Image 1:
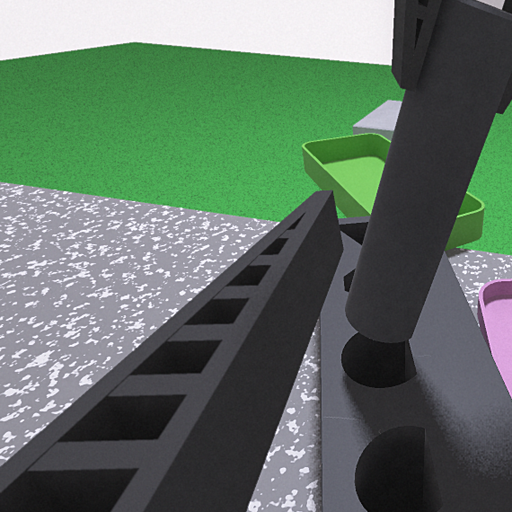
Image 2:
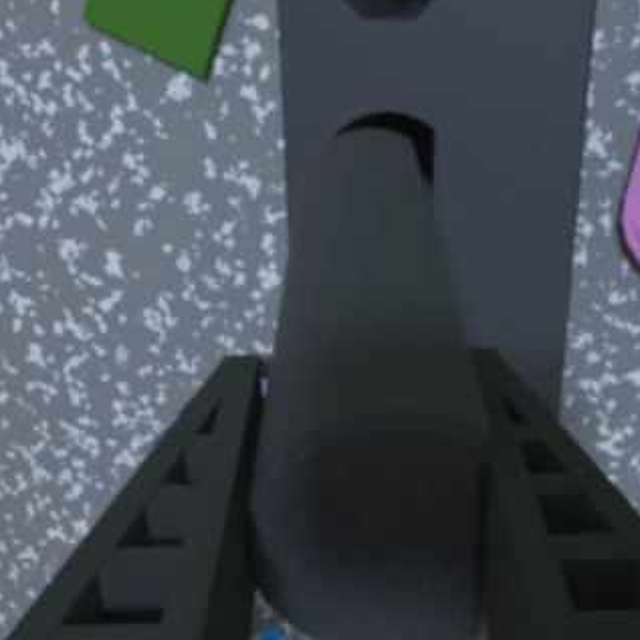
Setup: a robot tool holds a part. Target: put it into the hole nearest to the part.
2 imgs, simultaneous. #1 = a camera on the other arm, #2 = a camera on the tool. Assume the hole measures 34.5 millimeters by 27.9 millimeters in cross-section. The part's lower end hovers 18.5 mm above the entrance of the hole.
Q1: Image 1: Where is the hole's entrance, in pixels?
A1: (384, 353)
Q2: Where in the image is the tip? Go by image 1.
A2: (383, 315)
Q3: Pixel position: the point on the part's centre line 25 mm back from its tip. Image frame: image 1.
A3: (400, 264)
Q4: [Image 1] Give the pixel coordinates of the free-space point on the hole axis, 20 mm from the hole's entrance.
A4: (383, 314)
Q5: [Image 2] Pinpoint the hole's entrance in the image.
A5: (388, 188)
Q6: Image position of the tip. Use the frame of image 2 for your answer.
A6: (370, 200)
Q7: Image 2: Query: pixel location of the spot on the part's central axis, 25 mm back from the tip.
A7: (373, 238)
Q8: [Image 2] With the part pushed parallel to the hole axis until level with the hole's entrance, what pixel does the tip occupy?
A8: (388, 181)
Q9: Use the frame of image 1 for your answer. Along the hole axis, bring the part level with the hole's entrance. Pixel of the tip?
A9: (384, 350)
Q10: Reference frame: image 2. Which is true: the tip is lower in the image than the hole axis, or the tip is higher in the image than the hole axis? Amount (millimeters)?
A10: Higher, 2 mm
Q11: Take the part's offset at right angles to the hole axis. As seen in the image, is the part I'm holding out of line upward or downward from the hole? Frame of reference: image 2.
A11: upward
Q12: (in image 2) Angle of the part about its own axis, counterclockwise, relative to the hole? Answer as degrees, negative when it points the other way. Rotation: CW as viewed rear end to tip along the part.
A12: 0
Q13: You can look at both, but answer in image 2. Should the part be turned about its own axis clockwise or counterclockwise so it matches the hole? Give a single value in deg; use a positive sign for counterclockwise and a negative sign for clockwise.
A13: 0
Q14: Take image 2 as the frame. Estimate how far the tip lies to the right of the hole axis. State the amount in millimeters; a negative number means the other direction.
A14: 0
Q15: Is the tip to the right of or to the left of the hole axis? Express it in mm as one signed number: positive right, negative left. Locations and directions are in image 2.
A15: 0
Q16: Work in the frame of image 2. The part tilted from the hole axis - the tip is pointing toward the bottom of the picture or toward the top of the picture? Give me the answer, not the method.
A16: Up
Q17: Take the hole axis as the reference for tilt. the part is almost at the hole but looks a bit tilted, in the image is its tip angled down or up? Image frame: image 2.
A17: its tip is angled up.
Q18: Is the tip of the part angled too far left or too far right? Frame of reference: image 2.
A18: Too far left
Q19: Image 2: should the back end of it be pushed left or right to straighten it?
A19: left
